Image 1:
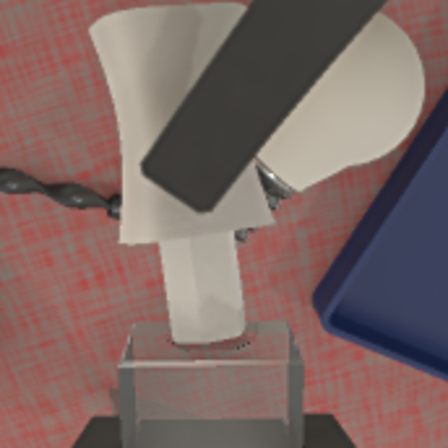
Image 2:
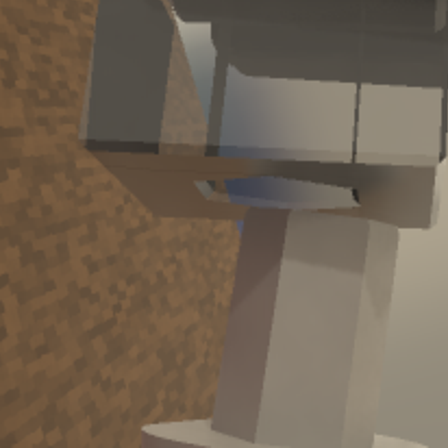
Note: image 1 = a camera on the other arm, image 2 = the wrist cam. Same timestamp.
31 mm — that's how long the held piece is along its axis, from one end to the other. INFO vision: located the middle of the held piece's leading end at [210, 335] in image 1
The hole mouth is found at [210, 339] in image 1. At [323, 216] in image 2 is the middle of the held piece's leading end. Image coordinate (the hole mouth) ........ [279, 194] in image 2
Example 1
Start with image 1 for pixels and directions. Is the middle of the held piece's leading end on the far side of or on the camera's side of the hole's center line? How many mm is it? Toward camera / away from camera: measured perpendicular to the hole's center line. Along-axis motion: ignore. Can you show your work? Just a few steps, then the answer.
Image 1: tip at [210, 335], hole at [210, 339]
Image 2: tip at [323, 216], hole at [279, 194]
Let g be the gap along the axis, d the offset away from image 1's camera, and s the offset to the right in image 1
s ≈ 0.0 mm
In image 1 it looks 0.3 mm out along the axis: 0.97 g + 0.26 d = 0.3
In image 2 it looks 2.2 mm across the axis (right is positive): -0.99 d - 0.11 s = 2.2
Solving: g = 0.9 mm, d = -2.2 mm
Answer: Camera's side, 2.2 mm

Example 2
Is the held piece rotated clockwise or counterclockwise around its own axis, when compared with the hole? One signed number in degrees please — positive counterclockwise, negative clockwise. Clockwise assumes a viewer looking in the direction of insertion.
+21

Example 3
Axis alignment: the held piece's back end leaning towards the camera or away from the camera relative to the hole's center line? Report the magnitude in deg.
Away, 4°
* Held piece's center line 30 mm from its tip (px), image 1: [167, 25]
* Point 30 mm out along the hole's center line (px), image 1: [205, 31]
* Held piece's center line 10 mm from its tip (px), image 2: [292, 437]
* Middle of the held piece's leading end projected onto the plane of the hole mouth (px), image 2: [325, 196]
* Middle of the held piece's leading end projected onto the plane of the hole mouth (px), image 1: [210, 345]
